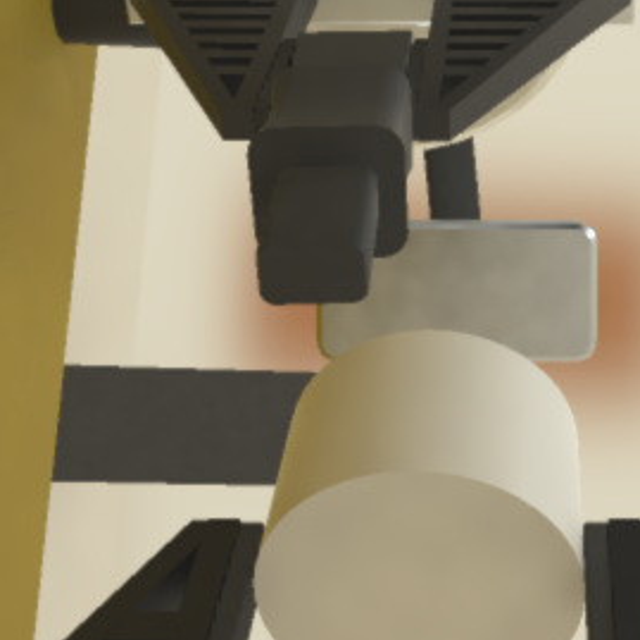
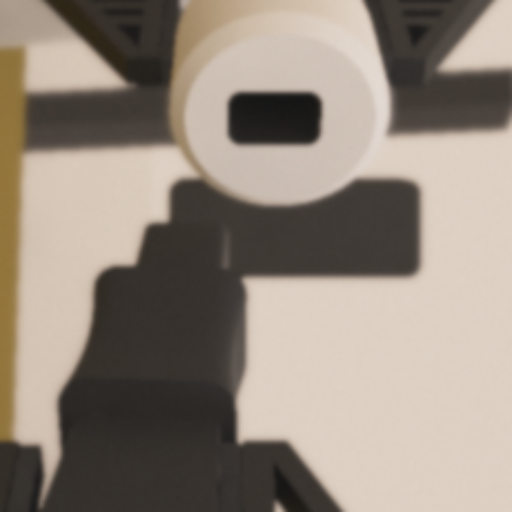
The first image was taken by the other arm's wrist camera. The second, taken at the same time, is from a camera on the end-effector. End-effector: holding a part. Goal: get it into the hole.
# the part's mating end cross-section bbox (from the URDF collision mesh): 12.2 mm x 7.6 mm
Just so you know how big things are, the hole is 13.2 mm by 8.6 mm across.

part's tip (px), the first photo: (312, 275)
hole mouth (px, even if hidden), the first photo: (428, 434)
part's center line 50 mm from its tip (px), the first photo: (346, 113)
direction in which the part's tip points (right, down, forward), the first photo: [0.06, 0.42, -0.91]
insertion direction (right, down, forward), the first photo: [0.00, 0.50, -0.87]
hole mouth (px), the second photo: (274, 118)
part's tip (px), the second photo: (186, 244)
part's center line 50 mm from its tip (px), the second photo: (141, 482)
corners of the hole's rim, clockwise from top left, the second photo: (228, 92), (322, 92), (319, 144), (228, 144)
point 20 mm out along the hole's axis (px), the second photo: (280, 194)
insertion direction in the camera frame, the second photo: [-0.01, -0.48, 0.88]
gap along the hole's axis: 6.3 mm
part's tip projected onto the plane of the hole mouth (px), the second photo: (188, 219)
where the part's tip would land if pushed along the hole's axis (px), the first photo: (303, 308)
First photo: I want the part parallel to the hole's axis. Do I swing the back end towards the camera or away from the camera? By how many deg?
towards, 6°
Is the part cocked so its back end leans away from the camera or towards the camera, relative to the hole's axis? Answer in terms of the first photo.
away
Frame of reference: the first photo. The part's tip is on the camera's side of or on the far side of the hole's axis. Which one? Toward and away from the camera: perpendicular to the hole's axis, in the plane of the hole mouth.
camera's side
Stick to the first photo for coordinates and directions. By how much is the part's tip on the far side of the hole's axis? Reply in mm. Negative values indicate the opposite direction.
-14.3
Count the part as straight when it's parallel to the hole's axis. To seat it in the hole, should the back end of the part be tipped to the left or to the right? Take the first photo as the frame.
right
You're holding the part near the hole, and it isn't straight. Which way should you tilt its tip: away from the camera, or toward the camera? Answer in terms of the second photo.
toward
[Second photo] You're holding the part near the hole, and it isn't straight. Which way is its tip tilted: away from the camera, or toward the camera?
away
